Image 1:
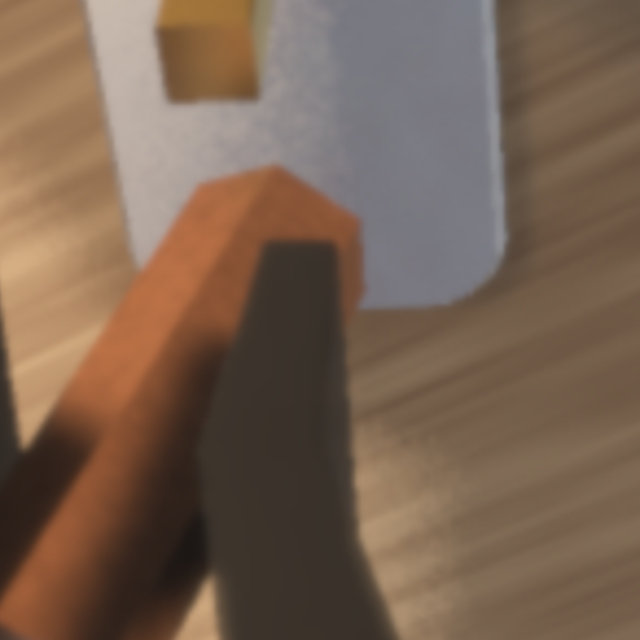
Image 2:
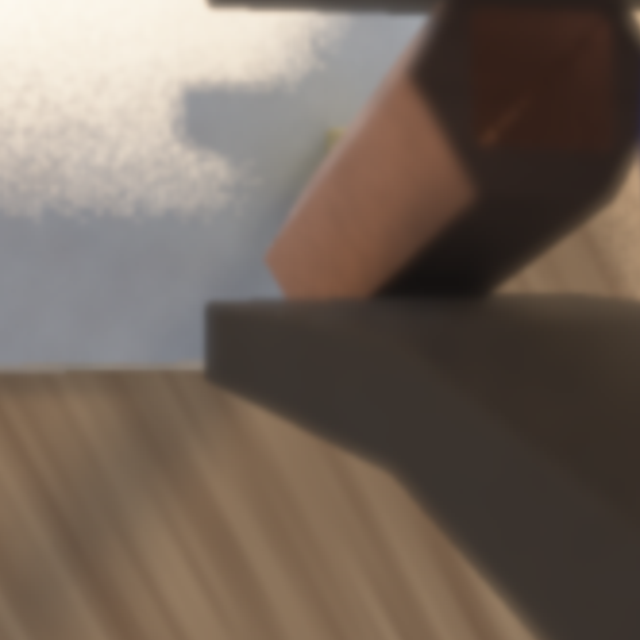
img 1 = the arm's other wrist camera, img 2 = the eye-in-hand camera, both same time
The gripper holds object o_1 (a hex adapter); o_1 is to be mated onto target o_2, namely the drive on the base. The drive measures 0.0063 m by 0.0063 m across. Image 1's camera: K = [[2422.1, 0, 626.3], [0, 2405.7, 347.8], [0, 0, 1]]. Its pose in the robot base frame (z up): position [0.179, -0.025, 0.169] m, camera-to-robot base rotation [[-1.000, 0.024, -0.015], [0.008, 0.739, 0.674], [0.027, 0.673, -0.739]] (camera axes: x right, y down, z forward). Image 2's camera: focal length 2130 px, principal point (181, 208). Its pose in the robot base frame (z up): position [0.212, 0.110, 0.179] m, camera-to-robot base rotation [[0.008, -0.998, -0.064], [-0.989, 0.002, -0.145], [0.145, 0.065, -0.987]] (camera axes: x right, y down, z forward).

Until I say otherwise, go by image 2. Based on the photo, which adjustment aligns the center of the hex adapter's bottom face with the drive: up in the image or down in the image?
Up
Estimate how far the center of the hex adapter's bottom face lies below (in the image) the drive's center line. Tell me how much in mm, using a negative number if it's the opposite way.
6.9
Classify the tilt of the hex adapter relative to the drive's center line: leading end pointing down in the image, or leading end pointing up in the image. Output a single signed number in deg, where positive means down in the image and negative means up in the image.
17
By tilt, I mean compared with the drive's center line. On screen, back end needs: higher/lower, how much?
Lower, 17°
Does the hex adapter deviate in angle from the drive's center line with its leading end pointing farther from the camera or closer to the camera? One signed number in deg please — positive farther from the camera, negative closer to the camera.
6
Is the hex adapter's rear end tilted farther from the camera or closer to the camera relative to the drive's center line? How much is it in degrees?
Closer, 6°
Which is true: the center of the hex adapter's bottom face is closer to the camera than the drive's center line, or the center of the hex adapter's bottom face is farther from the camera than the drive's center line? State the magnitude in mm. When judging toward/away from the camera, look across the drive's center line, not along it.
Closer, 8.1 mm
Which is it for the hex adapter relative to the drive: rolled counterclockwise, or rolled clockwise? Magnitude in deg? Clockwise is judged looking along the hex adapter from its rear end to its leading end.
Clockwise, 3°
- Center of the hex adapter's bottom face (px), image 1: (284, 236)
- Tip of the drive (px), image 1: (208, 64)
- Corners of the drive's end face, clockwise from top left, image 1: (152, 25), (251, 23), (261, 101), (166, 104)
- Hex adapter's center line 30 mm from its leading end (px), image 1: (90, 559)
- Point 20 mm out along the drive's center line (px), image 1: (174, 259)
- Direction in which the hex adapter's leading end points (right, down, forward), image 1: [0.28, -0.66, 0.70]
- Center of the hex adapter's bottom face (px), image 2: (362, 263)
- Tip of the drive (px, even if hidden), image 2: (480, 189)
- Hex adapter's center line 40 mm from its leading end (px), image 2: (540, 80)
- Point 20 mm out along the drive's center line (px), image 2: (576, 207)
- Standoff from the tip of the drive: 6.4 mm
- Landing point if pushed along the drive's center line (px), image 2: (341, 255)
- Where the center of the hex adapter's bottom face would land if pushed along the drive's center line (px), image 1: (291, 177)
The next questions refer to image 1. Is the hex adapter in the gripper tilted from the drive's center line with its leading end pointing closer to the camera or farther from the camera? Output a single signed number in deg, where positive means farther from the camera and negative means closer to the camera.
-5
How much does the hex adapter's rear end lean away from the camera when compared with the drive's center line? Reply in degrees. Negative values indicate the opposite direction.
5
